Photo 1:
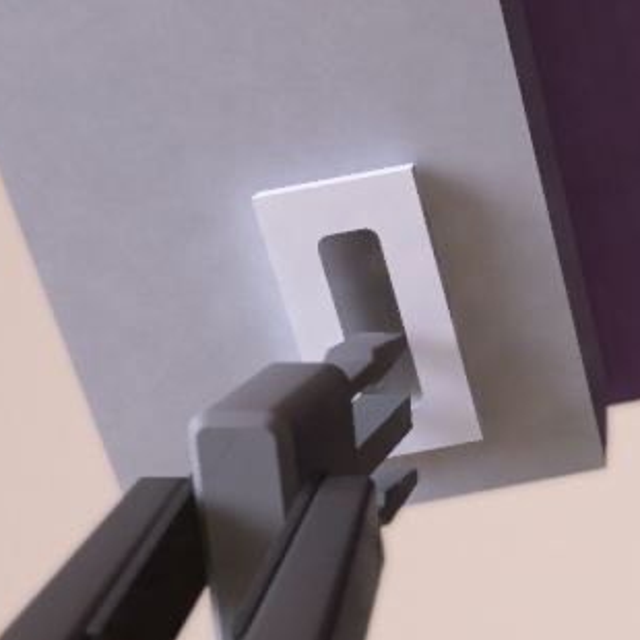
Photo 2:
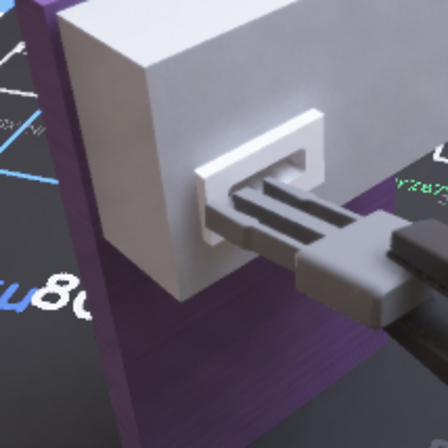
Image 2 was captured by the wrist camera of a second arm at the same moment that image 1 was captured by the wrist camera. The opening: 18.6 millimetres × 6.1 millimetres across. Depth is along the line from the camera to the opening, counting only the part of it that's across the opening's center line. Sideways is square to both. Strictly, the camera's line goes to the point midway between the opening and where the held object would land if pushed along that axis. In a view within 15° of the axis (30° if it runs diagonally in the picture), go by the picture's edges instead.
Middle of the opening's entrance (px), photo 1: (371, 323)
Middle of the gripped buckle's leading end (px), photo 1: (388, 409)
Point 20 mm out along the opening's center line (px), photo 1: (337, 386)
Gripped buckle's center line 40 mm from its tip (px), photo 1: (250, 549)
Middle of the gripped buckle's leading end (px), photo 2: (238, 201)
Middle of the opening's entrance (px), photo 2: (268, 179)
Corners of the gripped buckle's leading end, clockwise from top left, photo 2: (204, 203), (269, 176), (269, 200), (205, 228)
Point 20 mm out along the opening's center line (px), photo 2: (345, 229)
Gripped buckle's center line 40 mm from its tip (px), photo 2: (420, 286)
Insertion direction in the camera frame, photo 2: [-0.65, -0.46, 0.61]
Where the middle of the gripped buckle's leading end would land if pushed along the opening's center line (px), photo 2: (232, 197)
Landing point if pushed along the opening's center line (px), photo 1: (390, 404)

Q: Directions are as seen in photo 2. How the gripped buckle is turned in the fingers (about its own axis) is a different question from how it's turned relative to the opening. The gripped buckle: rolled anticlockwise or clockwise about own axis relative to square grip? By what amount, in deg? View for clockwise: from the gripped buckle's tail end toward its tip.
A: 0 deg

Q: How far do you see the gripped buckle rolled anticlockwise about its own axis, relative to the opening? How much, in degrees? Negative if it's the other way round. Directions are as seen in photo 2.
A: -10

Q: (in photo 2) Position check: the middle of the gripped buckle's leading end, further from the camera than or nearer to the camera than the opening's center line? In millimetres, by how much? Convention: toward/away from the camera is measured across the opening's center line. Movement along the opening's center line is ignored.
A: Nearer, 6 mm
